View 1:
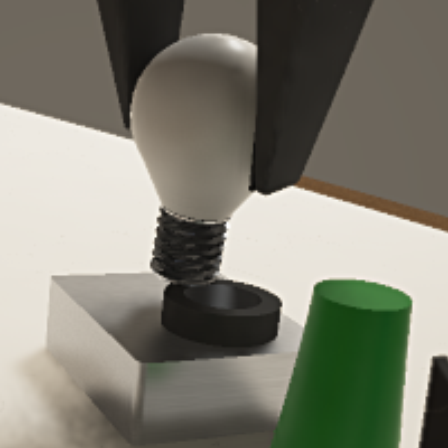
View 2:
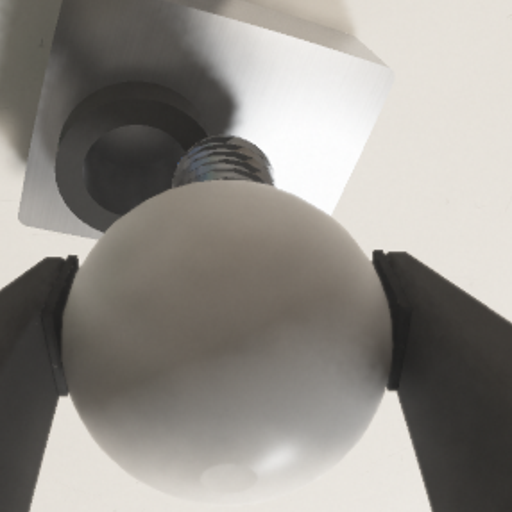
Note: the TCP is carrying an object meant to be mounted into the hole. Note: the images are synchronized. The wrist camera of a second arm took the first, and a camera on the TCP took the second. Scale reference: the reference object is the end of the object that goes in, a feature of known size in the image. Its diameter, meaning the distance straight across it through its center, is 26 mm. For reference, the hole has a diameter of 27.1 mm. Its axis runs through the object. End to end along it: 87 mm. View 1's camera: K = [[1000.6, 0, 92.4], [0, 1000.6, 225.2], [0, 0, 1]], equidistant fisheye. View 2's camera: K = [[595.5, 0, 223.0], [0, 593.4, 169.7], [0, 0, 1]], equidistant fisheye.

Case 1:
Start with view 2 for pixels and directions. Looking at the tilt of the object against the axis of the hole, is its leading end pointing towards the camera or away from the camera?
away
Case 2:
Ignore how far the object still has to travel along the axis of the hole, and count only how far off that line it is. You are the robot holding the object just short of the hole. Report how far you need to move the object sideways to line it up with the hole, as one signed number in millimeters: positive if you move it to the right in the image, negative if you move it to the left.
-21.8 mm
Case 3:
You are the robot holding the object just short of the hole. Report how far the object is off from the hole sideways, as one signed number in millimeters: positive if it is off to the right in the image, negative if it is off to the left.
+21.8 mm
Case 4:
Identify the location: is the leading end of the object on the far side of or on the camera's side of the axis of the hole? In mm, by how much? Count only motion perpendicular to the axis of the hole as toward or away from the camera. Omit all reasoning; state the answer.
far side, 4.8 mm
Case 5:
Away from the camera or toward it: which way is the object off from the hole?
away
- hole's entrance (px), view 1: (223, 296)
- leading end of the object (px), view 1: (183, 272)
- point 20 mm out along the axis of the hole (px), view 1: (229, 240)
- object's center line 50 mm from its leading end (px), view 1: (208, 141)
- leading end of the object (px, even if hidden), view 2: (224, 178)
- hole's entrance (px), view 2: (135, 173)
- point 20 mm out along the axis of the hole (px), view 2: (138, 218)
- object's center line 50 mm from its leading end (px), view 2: (226, 308)
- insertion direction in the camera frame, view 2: [-0.15, -0.51, 0.85]
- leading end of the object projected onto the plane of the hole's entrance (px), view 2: (222, 174)
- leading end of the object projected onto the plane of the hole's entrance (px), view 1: (183, 277)
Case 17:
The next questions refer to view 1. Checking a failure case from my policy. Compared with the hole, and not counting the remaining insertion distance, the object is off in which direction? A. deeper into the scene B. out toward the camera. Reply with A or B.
A
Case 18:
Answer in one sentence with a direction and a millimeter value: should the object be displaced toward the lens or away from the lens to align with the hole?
It should be displaced 16.7 mm toward the lens.
